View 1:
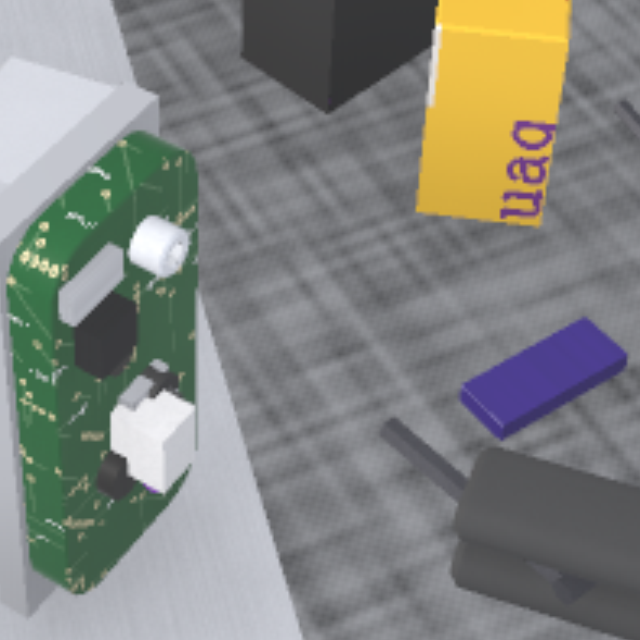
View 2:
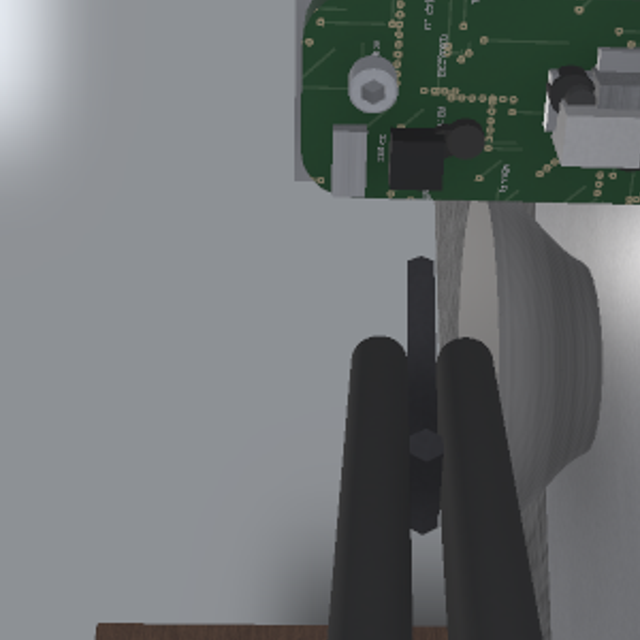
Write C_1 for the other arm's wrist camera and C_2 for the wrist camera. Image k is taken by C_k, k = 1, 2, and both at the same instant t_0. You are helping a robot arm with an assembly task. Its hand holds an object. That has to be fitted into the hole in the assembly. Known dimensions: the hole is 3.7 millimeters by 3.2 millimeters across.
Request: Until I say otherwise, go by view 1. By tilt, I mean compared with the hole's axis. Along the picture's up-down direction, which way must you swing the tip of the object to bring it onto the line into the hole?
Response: Downward
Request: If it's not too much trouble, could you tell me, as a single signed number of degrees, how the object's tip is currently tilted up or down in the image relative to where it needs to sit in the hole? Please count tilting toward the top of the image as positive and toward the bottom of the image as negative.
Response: +12°
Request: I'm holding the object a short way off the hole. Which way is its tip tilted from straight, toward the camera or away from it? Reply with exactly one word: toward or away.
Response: away
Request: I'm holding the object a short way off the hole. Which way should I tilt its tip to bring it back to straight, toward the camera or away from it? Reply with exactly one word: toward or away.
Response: toward
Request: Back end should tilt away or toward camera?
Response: away
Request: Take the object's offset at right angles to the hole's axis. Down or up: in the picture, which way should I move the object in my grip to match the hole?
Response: up
